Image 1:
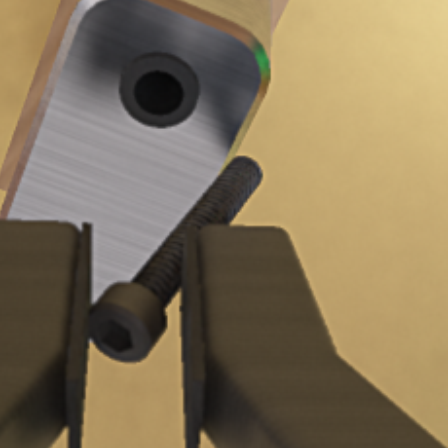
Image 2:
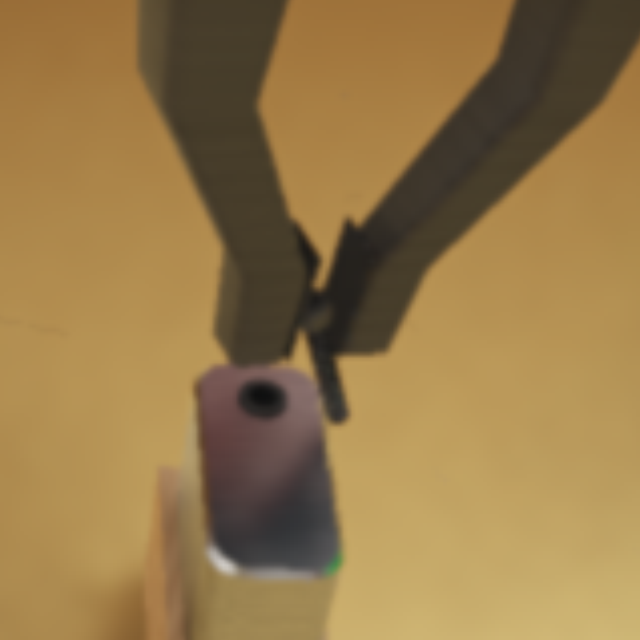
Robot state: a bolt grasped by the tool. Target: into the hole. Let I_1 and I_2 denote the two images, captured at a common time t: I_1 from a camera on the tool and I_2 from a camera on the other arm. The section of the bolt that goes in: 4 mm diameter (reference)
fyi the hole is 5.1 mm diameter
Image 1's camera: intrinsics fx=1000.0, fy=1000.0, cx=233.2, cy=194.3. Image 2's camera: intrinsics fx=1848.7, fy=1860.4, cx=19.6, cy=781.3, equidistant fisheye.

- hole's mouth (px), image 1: (158, 93)
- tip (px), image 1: (246, 171)
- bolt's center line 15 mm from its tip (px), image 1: (184, 248)
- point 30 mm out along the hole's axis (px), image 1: (118, 275)
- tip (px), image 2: (338, 415)
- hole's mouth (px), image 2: (263, 396)
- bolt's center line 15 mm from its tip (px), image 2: (322, 357)
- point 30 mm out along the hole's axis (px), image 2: (290, 250)
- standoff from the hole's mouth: 0.8 mm
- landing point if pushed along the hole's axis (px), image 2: (337, 419)
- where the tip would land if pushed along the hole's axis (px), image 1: (246, 167)
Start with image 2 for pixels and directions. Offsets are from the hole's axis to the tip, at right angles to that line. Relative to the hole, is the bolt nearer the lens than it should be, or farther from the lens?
Nearer
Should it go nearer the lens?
No
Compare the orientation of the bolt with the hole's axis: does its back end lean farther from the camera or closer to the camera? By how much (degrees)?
13° closer
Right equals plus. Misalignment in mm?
12.2 mm
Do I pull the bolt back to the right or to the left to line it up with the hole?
left
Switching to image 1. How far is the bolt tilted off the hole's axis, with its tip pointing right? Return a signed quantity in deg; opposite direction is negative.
21
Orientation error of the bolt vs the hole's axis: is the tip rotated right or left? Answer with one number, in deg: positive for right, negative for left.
21
